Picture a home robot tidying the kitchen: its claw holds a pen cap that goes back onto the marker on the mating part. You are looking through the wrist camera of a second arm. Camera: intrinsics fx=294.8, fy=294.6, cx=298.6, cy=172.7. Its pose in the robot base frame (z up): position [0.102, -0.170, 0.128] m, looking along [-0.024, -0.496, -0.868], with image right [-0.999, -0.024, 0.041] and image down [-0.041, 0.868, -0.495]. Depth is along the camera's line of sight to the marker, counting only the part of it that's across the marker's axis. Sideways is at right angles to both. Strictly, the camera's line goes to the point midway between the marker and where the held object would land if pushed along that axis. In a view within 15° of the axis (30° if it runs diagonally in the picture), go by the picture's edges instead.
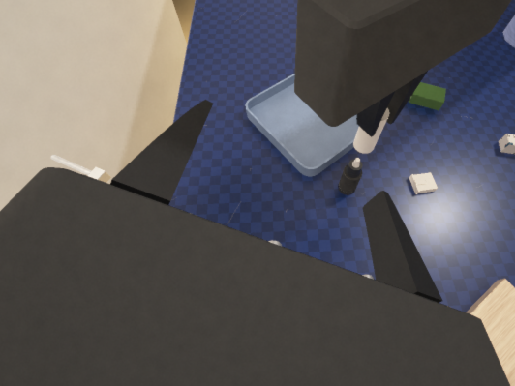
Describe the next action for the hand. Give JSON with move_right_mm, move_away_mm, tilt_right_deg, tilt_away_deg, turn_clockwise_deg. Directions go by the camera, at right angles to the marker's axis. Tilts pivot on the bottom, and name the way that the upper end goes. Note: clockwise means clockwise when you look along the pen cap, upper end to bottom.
{"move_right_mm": 0.0, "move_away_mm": 0.1, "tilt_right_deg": 0, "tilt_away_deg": 1, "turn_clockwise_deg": 0}
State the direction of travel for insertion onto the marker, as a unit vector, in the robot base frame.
[0.00, 0.00, -1.00]
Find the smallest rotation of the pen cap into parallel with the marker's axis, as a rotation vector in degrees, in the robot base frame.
[1, 0, 0]
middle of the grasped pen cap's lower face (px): (363, 144)
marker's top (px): (357, 159)
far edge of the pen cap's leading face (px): (366, 137)
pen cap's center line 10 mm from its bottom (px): (366, 138)
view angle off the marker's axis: 35 deg
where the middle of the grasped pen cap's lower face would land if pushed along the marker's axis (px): (357, 159)
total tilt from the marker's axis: 1 deg
